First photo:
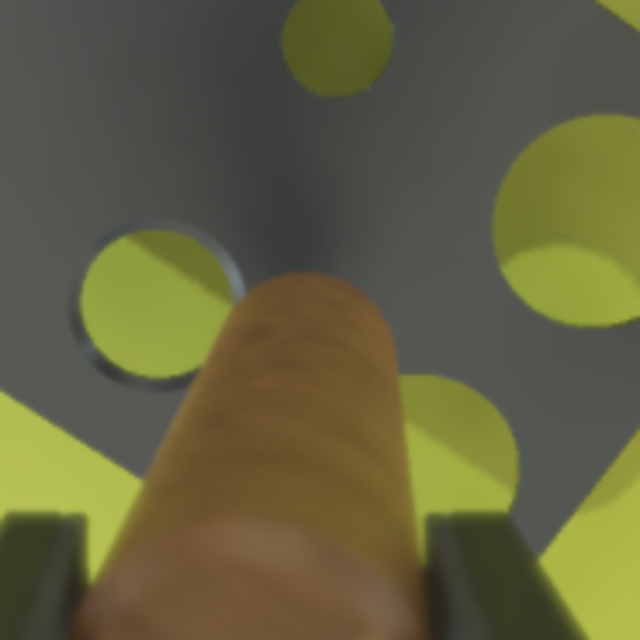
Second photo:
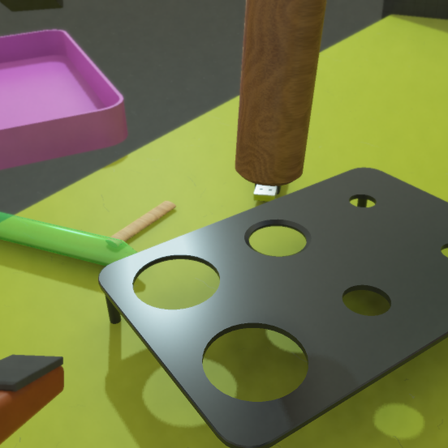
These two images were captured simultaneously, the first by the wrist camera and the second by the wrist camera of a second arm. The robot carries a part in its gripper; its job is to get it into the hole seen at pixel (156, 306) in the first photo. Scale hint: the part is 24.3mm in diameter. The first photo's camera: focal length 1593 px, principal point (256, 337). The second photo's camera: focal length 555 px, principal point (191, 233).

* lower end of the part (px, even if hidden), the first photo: (305, 359)
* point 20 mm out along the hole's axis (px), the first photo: (148, 335)
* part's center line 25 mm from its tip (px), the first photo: (298, 398)
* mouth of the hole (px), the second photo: (277, 237)
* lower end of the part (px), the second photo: (268, 173)
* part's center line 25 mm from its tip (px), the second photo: (275, 106)
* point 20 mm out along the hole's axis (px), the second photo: (278, 197)
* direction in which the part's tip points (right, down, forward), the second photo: [-0.02, 0.85, 0.53]
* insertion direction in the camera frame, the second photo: [0.06, 0.83, 0.55]
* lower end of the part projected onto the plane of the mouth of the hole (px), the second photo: (266, 267)
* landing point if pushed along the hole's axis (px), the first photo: (297, 294)
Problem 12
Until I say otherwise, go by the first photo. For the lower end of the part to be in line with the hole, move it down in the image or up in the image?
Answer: down
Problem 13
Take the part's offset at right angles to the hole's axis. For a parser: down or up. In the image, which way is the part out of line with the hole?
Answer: up
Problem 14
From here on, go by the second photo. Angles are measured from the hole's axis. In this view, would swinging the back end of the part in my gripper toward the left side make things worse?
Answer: No
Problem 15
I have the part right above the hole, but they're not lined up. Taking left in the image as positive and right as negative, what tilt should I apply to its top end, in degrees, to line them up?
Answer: 4°
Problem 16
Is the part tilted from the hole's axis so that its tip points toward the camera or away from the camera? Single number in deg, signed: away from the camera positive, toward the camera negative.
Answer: -3
